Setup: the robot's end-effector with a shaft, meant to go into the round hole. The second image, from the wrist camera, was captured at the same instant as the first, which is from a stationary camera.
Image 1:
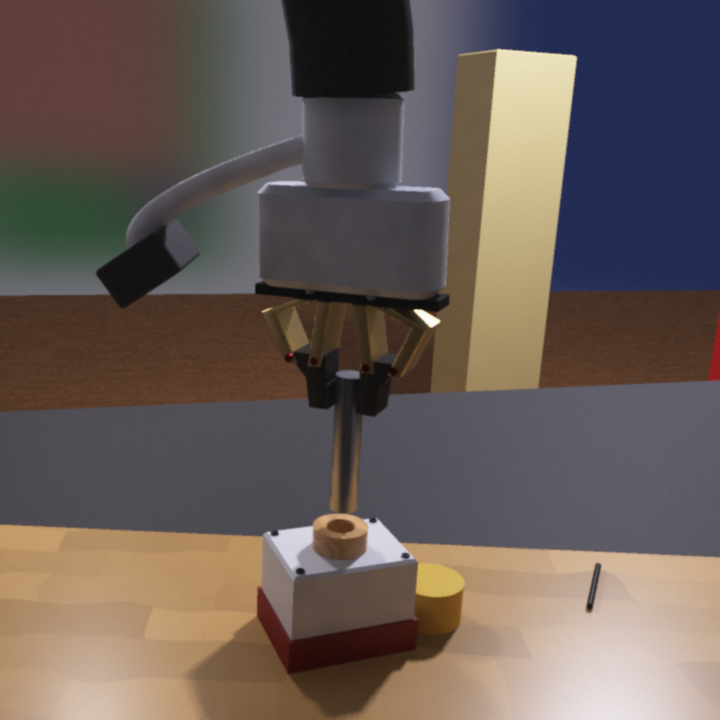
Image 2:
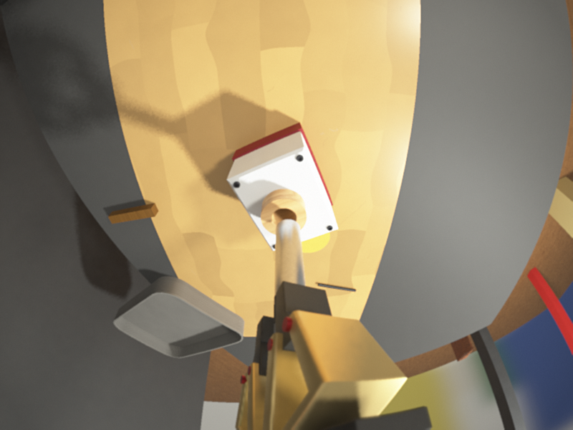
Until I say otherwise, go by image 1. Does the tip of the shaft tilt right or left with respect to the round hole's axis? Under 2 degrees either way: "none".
none
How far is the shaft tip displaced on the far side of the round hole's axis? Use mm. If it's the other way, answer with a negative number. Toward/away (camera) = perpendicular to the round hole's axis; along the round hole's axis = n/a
2.4
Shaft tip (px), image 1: [343, 507]
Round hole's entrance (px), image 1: [340, 525]
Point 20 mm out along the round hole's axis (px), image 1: [342, 493]
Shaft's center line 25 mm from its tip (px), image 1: [345, 466]
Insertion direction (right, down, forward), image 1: [-0.05, 0.96, 0.28]
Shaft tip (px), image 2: [287, 229]
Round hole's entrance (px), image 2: [283, 218]
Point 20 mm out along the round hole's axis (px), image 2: [284, 238]
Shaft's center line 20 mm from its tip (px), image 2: [288, 250]
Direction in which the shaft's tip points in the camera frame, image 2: [-0.02, -0.58, 0.81]
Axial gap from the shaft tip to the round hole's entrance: 10.5 mm
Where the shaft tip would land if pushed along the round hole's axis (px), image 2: [287, 219]
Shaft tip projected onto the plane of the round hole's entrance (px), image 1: [342, 524]
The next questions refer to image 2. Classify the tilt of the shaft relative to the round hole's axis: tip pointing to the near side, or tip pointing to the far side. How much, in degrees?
0 degrees
